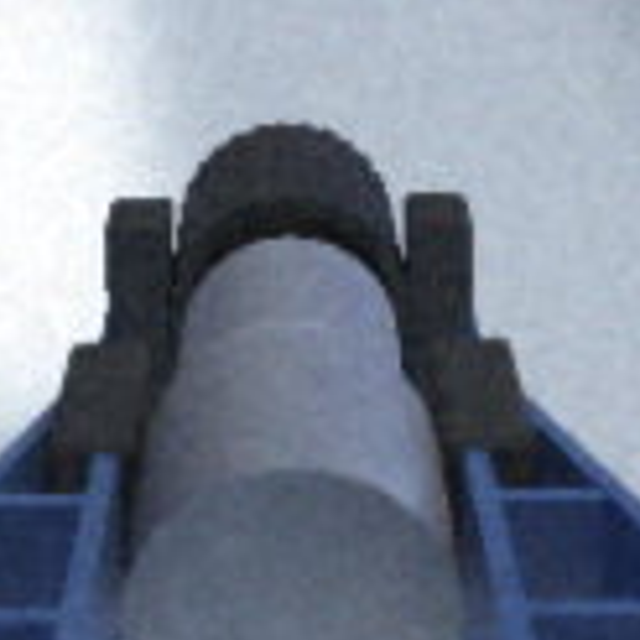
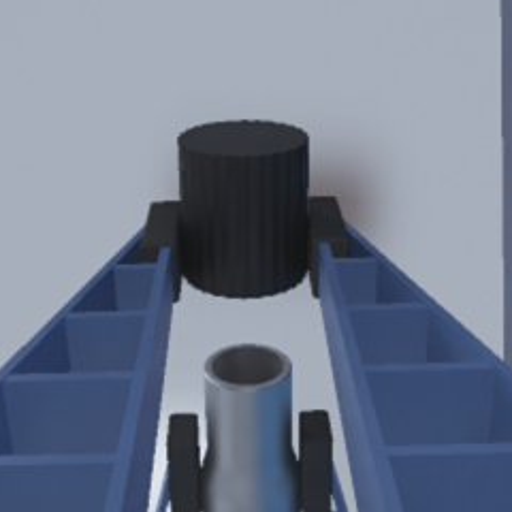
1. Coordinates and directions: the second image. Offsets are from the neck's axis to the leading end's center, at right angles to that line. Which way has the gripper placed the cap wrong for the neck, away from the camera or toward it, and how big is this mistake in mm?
Toward the camera, 6.3 mm.

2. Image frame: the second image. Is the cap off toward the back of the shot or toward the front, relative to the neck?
Toward the front

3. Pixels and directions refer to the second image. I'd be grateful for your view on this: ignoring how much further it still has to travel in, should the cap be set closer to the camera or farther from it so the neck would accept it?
farther
